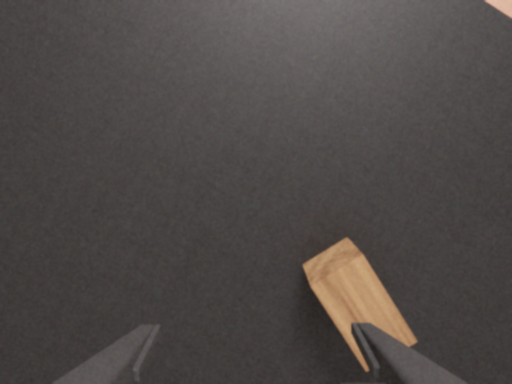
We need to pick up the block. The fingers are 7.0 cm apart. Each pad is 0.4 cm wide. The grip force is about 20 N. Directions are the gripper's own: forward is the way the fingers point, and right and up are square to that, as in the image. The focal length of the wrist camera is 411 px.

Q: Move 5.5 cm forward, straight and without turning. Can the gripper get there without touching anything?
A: No

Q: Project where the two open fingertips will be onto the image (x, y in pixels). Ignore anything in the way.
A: (185, 278) and (325, 276)
